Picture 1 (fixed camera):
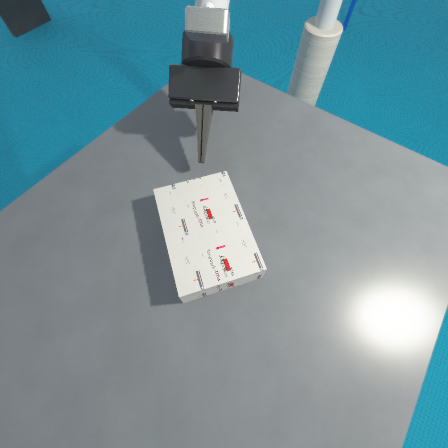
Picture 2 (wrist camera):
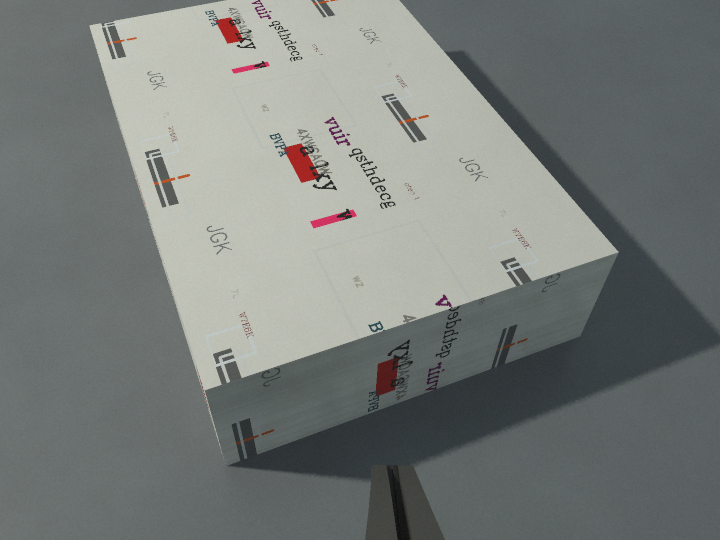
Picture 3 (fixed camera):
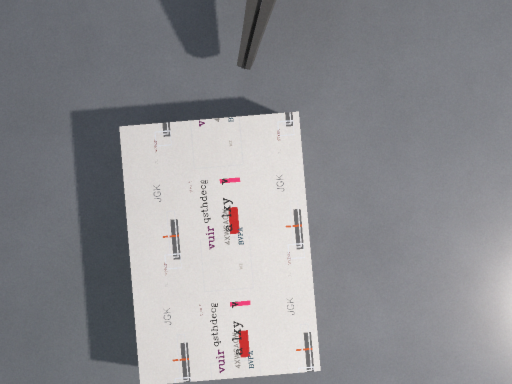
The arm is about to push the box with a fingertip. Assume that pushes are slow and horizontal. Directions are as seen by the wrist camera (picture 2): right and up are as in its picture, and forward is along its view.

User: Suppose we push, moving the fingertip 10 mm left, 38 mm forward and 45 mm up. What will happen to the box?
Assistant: It slides along with almost no turn.

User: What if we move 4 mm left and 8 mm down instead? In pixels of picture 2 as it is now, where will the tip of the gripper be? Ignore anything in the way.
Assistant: (371, 529)

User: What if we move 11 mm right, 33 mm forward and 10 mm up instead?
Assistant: (429, 413)

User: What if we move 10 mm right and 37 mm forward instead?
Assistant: (422, 447)
